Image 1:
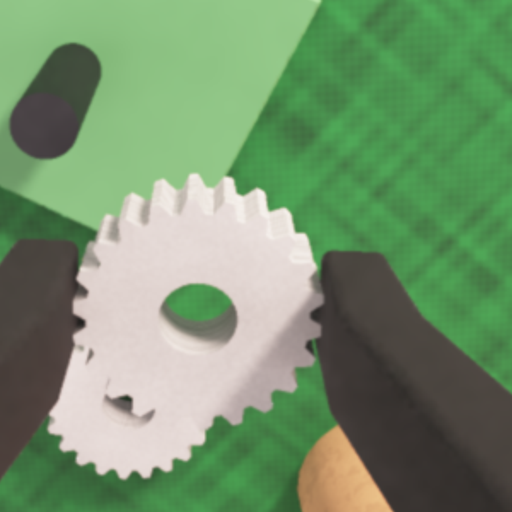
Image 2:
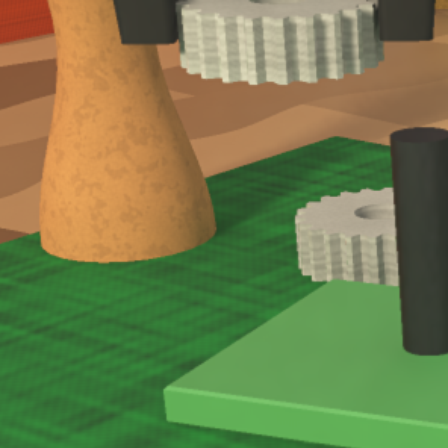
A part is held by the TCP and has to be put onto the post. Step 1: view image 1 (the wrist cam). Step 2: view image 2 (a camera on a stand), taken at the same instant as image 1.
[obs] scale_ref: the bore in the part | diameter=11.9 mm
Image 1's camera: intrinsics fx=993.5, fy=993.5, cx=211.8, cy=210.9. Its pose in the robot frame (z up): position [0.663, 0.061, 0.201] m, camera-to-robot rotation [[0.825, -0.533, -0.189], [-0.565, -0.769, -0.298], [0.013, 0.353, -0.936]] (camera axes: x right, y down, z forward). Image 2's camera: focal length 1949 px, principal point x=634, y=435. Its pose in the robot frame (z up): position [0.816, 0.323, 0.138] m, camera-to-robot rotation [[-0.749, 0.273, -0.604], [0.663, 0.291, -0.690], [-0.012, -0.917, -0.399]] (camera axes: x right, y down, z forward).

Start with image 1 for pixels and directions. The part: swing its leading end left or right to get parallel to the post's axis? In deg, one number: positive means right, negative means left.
-1

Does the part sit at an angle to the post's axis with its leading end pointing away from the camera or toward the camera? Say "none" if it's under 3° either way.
none

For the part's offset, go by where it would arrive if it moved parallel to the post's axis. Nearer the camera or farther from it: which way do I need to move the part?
Nearer the camera.

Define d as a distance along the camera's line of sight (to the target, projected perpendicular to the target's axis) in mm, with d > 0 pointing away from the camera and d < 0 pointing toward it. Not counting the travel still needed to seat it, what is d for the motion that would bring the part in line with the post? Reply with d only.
-18

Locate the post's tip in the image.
x=43, y=126

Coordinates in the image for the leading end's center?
x=199, y=287

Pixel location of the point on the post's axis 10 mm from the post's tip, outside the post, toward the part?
x=34, y=144

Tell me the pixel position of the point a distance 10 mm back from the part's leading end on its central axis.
x=198, y=314

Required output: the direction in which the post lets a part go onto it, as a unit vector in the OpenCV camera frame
[-0.01, -0.35, 0.94]

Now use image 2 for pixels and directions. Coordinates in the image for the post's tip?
x=420, y=134

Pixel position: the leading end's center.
x=283, y=60

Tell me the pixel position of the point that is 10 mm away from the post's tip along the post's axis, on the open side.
x=417, y=79

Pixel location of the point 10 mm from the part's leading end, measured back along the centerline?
x=279, y=7

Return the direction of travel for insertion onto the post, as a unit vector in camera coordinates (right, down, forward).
[0.01, 0.92, 0.40]

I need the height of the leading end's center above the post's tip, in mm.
9 mm

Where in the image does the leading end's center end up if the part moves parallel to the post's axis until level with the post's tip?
x=287, y=108

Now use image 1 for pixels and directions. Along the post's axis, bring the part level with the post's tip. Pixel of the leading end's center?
x=199, y=263

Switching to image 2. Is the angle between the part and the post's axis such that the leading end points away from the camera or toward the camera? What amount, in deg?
away, 1°
